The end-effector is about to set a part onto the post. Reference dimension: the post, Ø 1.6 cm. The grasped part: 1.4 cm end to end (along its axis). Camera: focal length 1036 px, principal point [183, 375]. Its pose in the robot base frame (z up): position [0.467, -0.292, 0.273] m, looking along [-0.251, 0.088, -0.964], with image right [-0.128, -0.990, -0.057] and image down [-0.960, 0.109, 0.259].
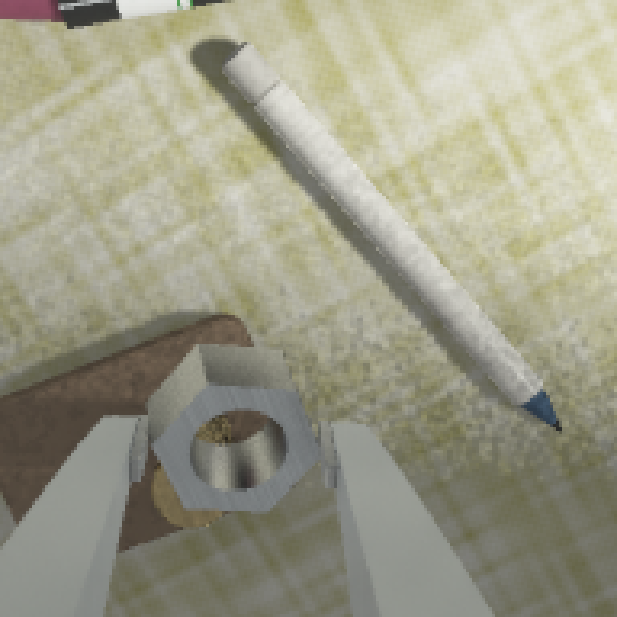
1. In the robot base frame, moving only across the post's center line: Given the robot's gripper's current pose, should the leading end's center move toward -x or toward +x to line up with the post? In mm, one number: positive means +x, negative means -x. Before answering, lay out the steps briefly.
Move to the right ≈ -5.2 mm, along [-0.22, -0.98, 0.00]
Move away from the viewer ≈ 22.4 mm, along [-0.98, 0.22, 0.00]
x: -5.2 × -0.22 + 22.4 × -0.98 = -20.8 mm
Answer: -20.8
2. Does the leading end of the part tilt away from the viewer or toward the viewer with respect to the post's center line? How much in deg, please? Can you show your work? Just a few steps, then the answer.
Leading end at [227, 406]
10 mm back along its center line: [235, 438]
If it were straight, that would be at [226, 423]
The difference has a component of 15.2 px away from the viewer
At about 5.56 px/mm, that's 15.2 / 5.56 = 2.7 mm
Its back end leans asin(2.7 / 10) = 16° that way, so its leading end points toward the viewer
Answer: Toward, 16 deg
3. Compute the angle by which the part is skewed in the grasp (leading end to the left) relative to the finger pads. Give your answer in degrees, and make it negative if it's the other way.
9
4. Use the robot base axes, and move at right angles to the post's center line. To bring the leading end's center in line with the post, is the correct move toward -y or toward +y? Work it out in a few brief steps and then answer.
Move to the right ≈ -5.2 mm, along [-0.22, -0.98, 0.00]
Move away from the viewer ≈ 22.4 mm, along [-0.98, 0.22, 0.00]
y: -5.2 × -0.98 + 22.4 × 0.22 = 10.0 mm
Answer: +y
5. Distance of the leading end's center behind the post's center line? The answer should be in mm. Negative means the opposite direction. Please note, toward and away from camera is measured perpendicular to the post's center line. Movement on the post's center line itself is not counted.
-22.4
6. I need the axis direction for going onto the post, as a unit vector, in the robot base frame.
[0.00, 0.00, -1.00]
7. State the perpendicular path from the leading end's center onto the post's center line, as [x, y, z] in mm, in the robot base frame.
[-20.7, 10.0, 0.0]
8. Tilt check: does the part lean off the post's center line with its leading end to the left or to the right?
Left
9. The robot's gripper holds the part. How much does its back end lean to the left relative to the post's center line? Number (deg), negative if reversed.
-10
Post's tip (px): [190, 493]
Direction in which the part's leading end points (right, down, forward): [-0.10, -0.53, 0.84]
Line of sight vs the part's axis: 35 deg
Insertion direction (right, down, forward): [0.06, -0.26, 0.96]
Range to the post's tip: 20.6 cm
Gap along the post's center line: 12.8 mm
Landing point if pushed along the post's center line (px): [228, 387]
